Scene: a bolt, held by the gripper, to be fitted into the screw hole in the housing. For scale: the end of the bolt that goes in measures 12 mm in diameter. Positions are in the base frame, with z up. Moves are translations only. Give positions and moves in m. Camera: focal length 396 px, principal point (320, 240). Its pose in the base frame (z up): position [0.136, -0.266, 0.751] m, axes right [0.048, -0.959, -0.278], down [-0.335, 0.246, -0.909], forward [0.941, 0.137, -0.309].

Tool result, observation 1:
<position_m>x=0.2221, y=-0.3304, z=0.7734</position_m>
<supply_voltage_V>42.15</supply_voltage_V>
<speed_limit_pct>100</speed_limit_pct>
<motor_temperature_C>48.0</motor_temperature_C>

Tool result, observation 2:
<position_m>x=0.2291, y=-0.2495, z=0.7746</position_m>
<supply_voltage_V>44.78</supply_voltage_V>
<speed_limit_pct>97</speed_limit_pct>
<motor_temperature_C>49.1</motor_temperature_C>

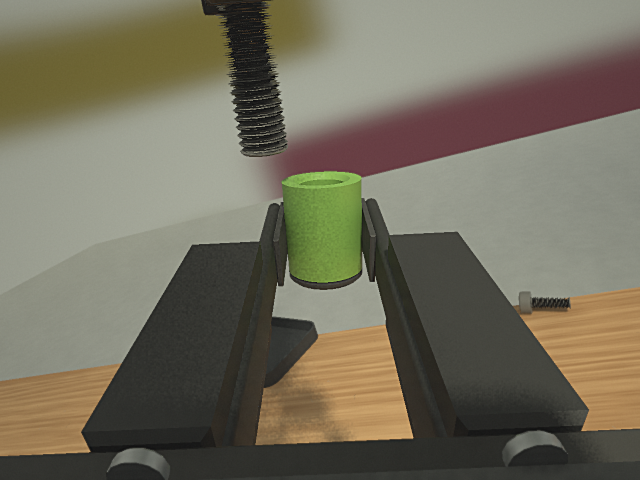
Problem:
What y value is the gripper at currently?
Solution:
-0.2495 m
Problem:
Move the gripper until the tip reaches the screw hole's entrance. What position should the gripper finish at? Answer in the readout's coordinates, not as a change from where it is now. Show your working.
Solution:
Now at x=0.2291, y=-0.2495, z=0.7746
Move by x=0.0045, y=-0.0110, z=-0.0112
x: 0.2291 + 0.0045 = 0.2336
y: -0.2495 - 0.0110 = -0.2605
z: 0.7746 - 0.0112 = 0.7634
Answer: x=0.2336, y=-0.2605, z=0.7634
